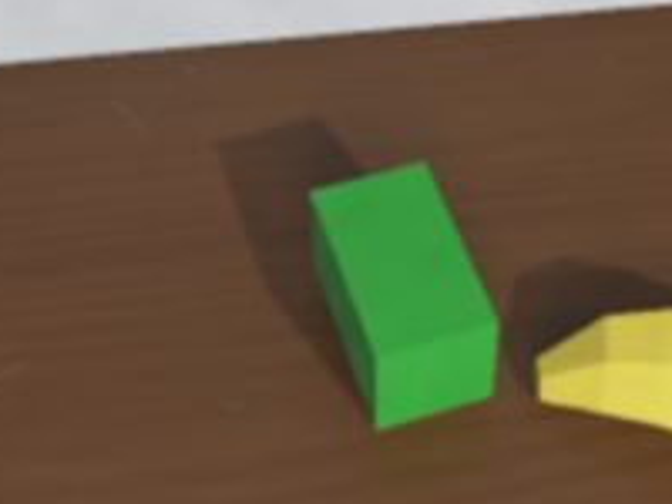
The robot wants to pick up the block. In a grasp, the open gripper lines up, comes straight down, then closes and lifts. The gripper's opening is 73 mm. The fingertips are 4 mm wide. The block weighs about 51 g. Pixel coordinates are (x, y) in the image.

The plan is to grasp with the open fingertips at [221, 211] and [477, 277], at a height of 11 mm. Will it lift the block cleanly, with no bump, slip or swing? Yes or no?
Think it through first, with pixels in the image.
Way in: clear.
The fingers overlap it by 23 mm from their tips.
They meet a corner or a slope.
That's too steep for friction to hold.
Answer: No
